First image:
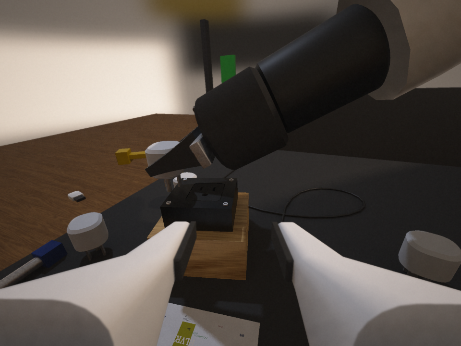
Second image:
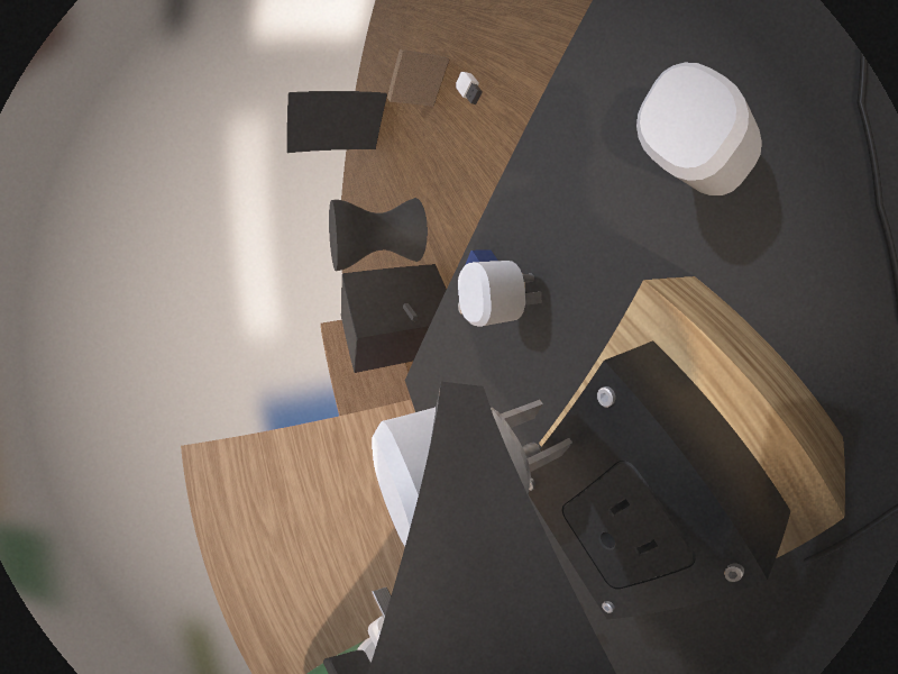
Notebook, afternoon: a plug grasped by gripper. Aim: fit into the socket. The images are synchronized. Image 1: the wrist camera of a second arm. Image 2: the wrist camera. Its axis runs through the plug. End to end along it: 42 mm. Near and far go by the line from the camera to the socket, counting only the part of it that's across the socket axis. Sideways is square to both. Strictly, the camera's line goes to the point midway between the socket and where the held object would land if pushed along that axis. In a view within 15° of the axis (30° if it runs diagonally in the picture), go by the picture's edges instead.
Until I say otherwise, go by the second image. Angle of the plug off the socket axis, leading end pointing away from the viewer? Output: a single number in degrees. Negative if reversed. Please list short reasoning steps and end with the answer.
If it were straight, the plug would be seen about 54° from end-on
It's seen about 54° from end-on
Its back end leans 54 - 54 = 0°
Final answer: 0
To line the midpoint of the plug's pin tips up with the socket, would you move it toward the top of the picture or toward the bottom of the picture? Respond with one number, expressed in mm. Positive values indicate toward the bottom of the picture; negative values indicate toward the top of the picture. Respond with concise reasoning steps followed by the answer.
Leading end at (544, 438), socket at (620, 534)
Gap along the axis ≈ 2.6 mm
Pushed straight in, it lands at (551, 434)
Its miss has a component of 122.6 px toward the top of the picture
Scale that way ≈ 3.74 px/mm
Offset = 122.6 / 3.74 = 32.8 mm
Final answer: +32.8
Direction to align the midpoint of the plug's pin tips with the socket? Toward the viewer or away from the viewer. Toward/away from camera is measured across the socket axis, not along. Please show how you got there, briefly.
The second image: leading end at (544, 438), socket at (620, 534)
The first image: leading end at (171, 188), socket at (206, 191)
Let g be the gap along the axis, d the offset away from the second image's camera, and s the offset downward in the second image
s ≈ -32.8 mm
In the second image it looks -1.8 mm out along the axis: 0.78 g + 0.6 d + 0.15 s = -1.8
In the first image it looks 6.5 mm out along the axis: 0.88 g - 0.45 d - 0.16 s = 6.5
Solving: g = 2.5 mm, d = 2.0 mm
Final answer: Toward
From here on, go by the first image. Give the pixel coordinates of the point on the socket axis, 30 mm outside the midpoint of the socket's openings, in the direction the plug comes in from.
(203, 161)
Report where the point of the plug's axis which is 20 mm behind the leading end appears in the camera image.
(168, 168)
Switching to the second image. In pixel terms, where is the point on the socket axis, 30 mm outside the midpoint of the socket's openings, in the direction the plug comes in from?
(522, 605)
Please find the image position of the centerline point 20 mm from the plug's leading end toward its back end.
(479, 465)
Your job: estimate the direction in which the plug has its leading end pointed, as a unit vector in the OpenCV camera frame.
[0.89, -0.17, 0.42]
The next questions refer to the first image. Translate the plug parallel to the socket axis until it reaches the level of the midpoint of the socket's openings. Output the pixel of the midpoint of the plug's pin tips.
(172, 190)
